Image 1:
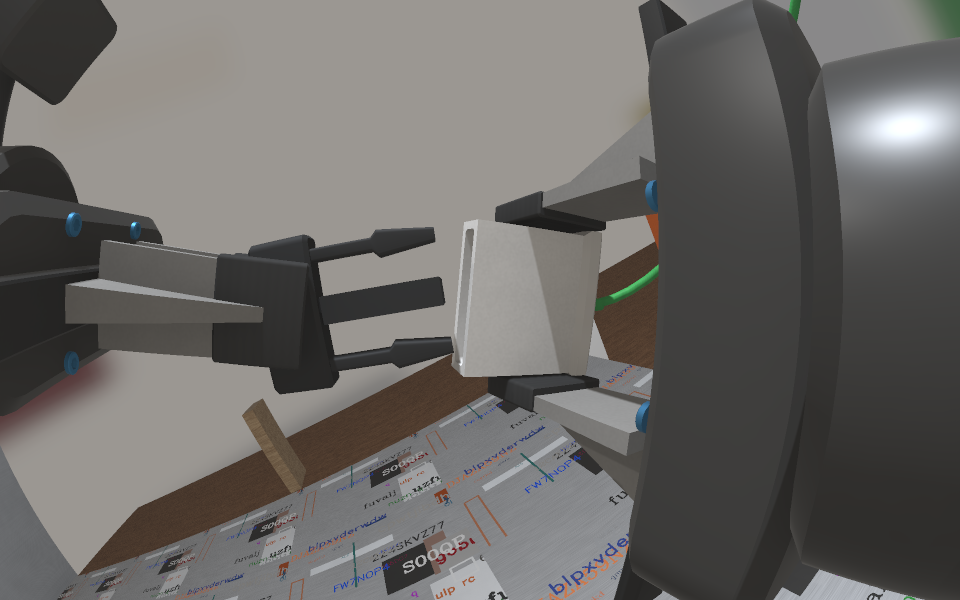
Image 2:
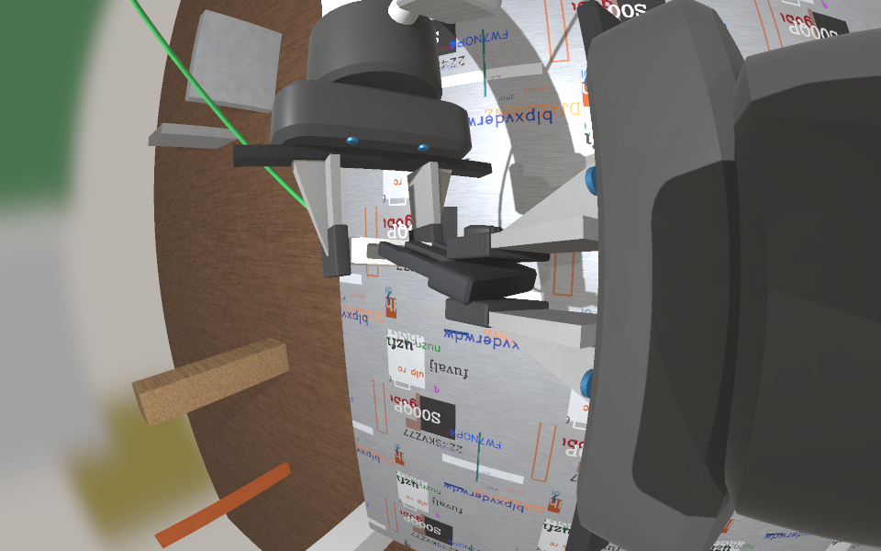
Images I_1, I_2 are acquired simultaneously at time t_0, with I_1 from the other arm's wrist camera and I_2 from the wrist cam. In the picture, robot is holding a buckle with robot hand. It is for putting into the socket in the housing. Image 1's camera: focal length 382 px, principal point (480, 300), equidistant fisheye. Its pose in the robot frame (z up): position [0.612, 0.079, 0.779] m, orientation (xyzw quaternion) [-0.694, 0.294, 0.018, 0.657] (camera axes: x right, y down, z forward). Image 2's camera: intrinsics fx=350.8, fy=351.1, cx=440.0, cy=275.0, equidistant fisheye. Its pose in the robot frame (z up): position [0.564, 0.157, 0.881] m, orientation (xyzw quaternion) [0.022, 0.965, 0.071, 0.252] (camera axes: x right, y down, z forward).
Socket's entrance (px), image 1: (463, 297)
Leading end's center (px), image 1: (443, 290)
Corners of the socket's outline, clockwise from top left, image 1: (465, 229), (474, 228), (461, 367), (454, 360)
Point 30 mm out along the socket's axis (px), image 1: (336, 290)
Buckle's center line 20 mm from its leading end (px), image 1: (358, 304)
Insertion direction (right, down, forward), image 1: [0.92, 0.05, 0.38]
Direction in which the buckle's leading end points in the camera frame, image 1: [0.98, -0.16, 0.11]
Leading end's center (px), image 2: (409, 247)
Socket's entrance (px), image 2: (406, 253)
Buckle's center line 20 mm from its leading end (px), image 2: (447, 262)
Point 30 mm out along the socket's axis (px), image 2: (449, 253)
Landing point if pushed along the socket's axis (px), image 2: (402, 247)
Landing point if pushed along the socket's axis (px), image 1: (467, 291)
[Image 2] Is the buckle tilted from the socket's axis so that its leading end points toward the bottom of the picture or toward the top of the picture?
Up
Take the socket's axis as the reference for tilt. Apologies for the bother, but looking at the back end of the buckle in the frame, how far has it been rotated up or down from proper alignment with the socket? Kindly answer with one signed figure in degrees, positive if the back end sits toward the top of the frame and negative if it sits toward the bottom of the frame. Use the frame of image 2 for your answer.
-15°
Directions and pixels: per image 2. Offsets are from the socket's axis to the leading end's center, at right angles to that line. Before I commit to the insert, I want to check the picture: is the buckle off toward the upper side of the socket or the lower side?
It's off toward the upper side in the picture.
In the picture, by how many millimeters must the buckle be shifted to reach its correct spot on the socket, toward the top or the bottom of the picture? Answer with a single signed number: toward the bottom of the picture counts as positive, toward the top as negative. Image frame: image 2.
+2 mm
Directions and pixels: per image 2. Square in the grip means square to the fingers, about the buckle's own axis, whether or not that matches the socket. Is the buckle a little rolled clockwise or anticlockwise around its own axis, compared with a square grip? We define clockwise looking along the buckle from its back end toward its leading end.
Anticlockwise
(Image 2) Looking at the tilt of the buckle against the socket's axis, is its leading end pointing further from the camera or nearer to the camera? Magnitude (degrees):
14 degrees nearer
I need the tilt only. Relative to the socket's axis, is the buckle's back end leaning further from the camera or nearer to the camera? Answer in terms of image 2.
Further
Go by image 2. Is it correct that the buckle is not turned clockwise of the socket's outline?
Yes
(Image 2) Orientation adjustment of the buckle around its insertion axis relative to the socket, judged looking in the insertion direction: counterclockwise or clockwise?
clockwise
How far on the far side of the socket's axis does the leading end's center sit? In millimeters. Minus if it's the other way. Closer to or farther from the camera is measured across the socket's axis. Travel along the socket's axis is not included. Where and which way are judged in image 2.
-1
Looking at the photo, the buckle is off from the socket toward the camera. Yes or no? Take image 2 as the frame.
Yes
